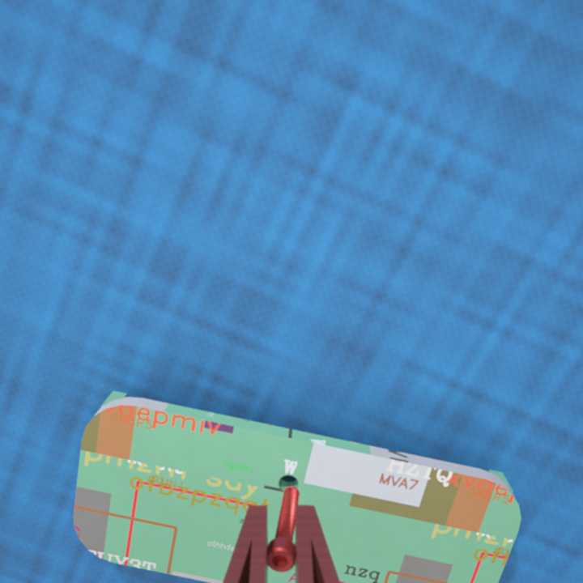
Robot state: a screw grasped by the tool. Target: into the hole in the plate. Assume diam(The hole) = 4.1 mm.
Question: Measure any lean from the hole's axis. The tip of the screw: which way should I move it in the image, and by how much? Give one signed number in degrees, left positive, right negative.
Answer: 4°
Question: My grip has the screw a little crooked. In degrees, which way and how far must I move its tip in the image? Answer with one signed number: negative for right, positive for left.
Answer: 4°
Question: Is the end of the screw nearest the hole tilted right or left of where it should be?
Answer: right
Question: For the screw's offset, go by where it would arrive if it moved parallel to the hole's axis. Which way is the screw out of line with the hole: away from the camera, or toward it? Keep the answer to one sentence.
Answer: It is out of line toward the camera.
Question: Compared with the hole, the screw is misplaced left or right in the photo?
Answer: Right
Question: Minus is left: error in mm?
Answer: 0.8 mm
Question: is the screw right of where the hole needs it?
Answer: yes
